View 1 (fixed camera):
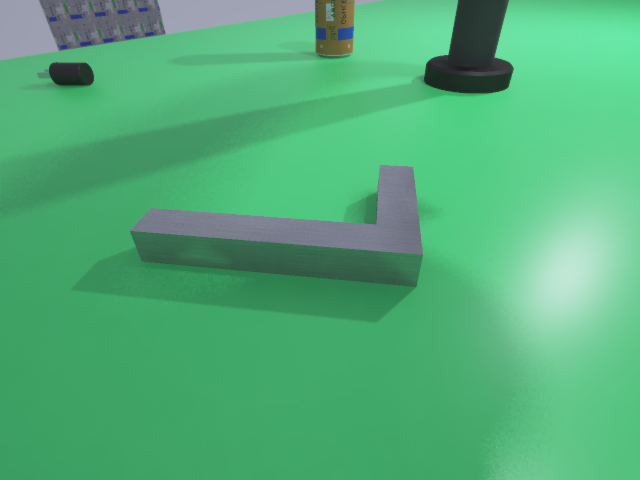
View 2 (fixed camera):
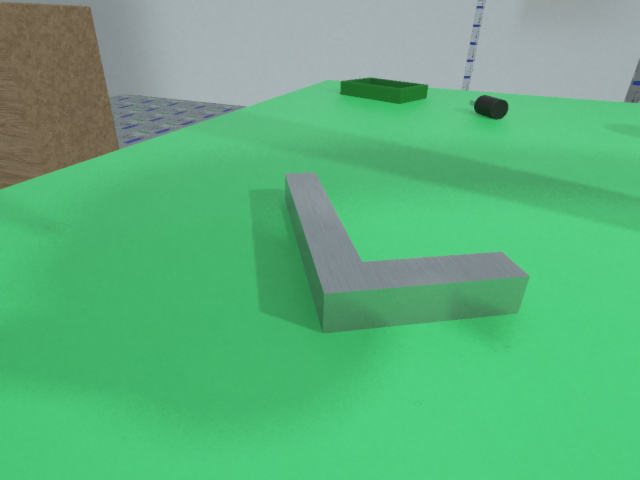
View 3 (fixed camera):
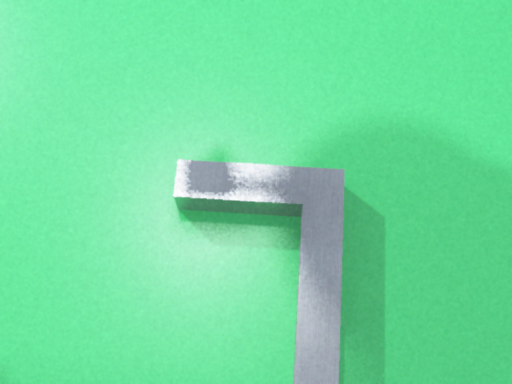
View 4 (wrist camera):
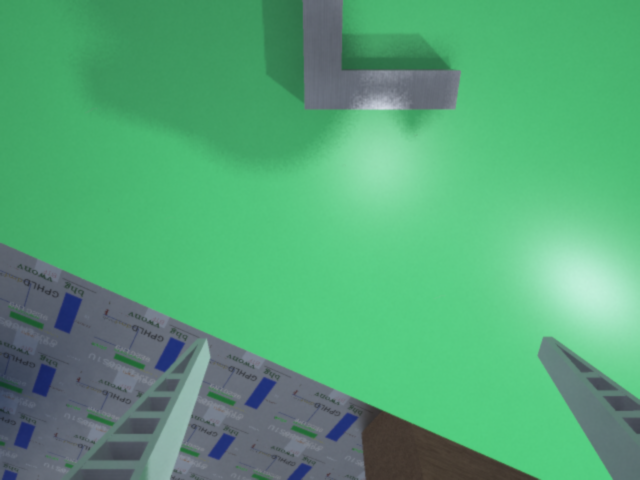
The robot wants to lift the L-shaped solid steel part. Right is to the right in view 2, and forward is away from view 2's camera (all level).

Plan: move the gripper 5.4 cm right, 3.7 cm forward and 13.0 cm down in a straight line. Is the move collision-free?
Yes.
